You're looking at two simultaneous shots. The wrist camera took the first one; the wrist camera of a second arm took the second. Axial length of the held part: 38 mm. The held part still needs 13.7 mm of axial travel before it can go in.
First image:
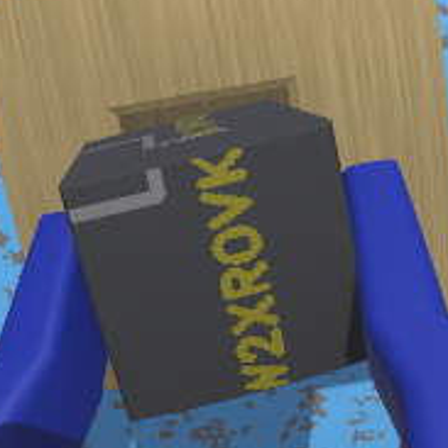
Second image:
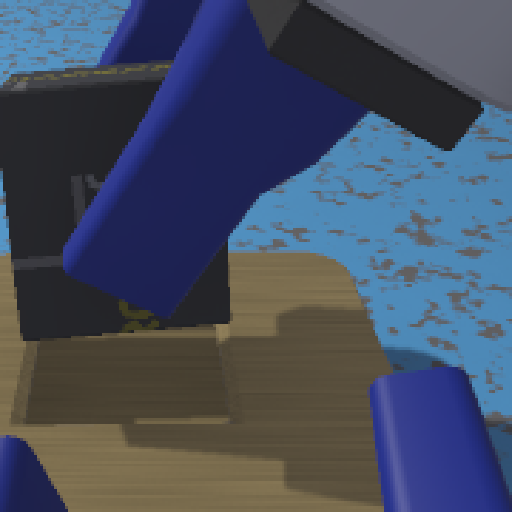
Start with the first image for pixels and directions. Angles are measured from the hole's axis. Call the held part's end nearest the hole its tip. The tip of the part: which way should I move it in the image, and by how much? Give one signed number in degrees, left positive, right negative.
-8°

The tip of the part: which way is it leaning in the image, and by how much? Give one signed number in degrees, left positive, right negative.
8°

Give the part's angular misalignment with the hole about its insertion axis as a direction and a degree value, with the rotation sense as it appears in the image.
anticlockwise 3 deg

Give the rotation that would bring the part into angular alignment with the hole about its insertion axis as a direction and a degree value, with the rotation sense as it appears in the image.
clockwise 3 deg

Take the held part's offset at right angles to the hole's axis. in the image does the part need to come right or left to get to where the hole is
right

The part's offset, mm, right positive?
-2.9 mm

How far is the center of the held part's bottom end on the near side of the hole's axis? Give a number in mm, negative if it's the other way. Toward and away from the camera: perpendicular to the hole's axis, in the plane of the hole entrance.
-0.5

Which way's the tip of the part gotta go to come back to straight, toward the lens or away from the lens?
Toward

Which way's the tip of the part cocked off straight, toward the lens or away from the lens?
Away
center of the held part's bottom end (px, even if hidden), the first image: (197, 208)
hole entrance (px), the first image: (216, 184)
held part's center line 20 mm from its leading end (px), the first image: (210, 241)
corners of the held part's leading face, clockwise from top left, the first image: (88, 144), (264, 102), (298, 266), (133, 307)
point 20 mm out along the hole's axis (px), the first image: (213, 220)
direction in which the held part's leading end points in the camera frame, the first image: [-0.06, -0.09, 0.99]
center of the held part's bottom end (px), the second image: (124, 302)
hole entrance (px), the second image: (127, 364)
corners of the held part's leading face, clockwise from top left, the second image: (36, 284), (207, 269), (228, 323), (25, 341)
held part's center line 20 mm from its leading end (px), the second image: (113, 184)
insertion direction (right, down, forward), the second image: [0.01, 0.90, 0.44]
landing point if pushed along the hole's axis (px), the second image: (125, 373)
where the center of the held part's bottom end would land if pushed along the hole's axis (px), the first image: (201, 185)
